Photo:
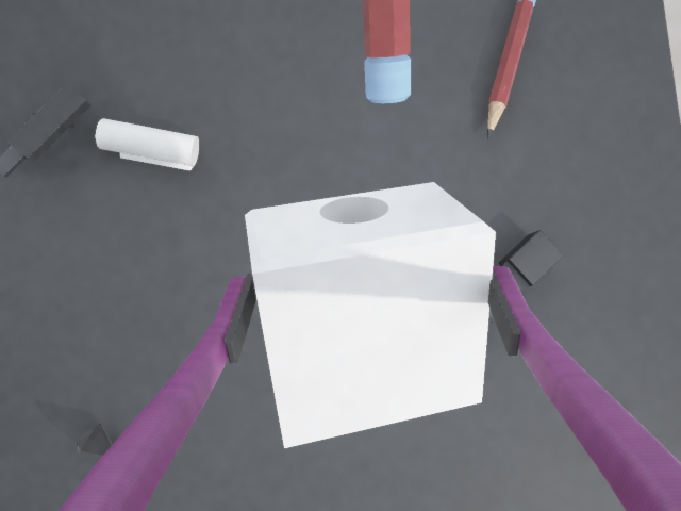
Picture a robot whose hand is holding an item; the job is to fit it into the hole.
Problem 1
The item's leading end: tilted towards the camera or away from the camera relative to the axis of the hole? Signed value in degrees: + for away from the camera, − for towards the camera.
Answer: 0
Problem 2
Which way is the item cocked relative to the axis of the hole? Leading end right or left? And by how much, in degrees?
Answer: 0 degrees
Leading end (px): (388, 99)
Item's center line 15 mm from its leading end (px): (386, 25)
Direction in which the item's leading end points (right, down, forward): [0.07, 0.88, 0.46]
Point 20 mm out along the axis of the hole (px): (348, 127)
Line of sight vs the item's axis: 80 degrees
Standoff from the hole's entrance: 25.5 mm
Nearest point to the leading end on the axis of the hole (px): (347, 103)
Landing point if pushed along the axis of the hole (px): (391, 206)
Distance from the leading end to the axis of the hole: 9.2 mm
